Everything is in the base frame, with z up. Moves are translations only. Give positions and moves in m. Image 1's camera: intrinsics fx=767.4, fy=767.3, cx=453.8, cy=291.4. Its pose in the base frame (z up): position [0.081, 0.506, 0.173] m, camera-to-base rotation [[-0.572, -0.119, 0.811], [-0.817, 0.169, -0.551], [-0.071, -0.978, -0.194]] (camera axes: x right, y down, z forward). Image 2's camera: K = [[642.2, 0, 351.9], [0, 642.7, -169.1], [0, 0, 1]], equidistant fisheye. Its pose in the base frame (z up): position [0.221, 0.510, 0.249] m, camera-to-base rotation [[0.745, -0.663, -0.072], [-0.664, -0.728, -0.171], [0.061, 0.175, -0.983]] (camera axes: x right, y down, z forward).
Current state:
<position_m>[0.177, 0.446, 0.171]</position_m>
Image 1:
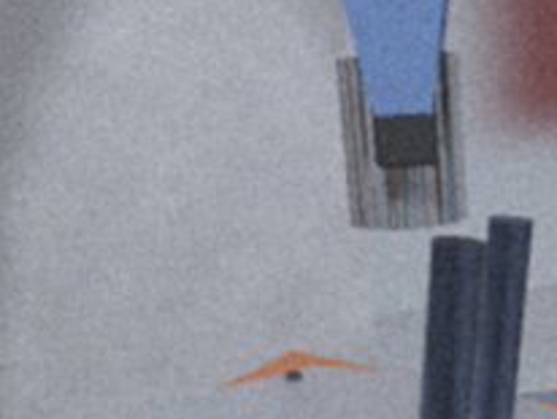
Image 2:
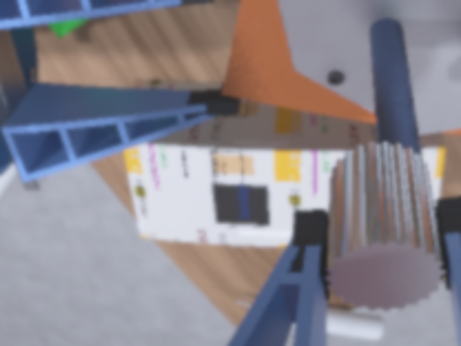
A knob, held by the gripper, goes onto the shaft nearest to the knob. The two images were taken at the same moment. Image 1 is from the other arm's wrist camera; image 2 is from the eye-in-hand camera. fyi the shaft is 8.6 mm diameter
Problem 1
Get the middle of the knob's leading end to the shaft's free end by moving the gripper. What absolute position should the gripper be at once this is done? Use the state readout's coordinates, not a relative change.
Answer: [0.176, 0.438, 0.167]
